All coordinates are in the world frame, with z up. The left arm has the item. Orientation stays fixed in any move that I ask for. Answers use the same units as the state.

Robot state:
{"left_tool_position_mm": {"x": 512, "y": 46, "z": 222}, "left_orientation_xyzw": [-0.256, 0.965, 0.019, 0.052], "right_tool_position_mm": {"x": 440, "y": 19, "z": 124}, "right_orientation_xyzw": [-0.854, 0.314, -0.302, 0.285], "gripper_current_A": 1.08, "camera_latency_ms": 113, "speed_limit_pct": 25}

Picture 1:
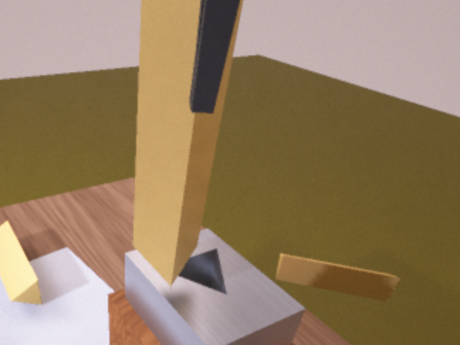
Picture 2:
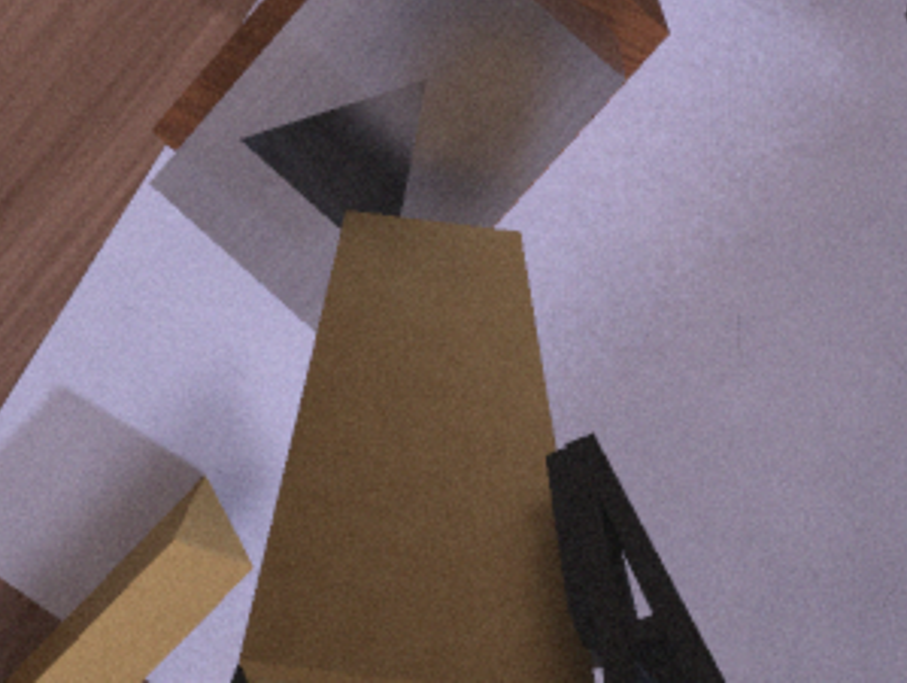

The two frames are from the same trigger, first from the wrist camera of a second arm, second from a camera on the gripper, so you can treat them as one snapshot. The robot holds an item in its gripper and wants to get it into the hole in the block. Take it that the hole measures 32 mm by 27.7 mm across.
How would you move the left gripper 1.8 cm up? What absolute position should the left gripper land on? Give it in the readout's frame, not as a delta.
{"x": 512, "y": 46, "z": 240}
